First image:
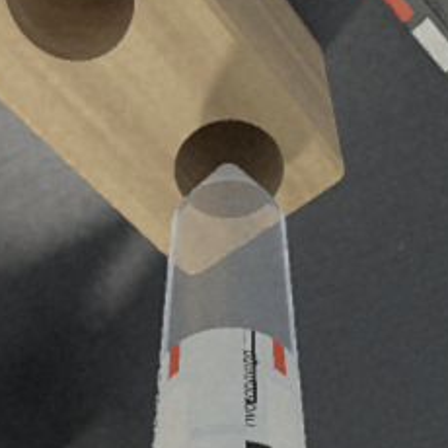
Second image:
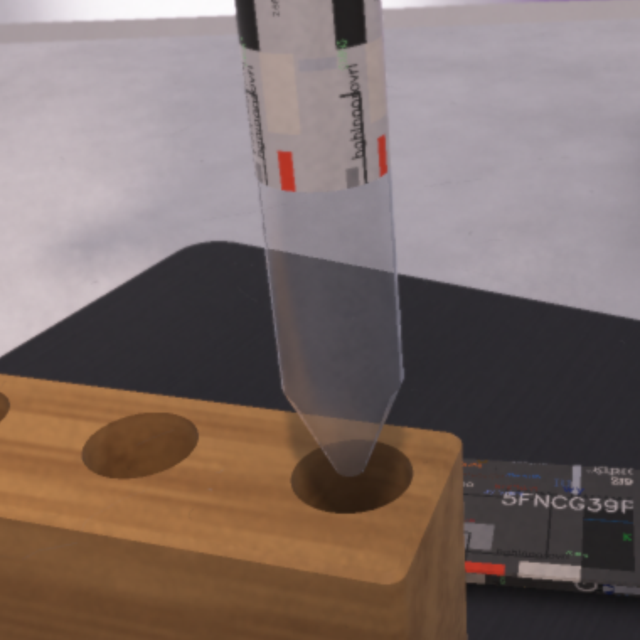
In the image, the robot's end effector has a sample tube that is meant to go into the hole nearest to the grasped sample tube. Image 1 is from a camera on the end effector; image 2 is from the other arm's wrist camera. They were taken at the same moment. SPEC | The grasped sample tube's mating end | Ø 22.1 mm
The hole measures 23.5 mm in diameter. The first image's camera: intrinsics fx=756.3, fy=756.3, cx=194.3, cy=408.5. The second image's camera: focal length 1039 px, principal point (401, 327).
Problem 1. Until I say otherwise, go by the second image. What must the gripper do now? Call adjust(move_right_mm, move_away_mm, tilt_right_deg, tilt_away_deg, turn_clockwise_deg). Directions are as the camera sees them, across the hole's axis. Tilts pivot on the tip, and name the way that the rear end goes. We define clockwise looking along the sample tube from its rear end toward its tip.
adjust(0.1, 0.0, 0, 0, 0)
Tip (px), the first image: (228, 175)
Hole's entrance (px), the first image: (228, 171)
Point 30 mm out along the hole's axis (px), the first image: (229, 258)
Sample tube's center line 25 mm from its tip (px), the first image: (228, 246)
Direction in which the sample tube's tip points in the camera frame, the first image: [0.03, -0.75, 0.67]
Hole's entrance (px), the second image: (352, 474)
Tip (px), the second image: (350, 467)
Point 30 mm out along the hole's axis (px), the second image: (339, 337)
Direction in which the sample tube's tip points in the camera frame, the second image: [0.05, 0.88, 0.48]
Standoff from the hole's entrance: 2 mm
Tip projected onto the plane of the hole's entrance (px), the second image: (351, 474)
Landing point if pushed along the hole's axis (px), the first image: (228, 171)
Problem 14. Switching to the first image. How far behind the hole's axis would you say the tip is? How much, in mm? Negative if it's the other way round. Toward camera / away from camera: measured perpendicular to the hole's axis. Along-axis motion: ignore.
0
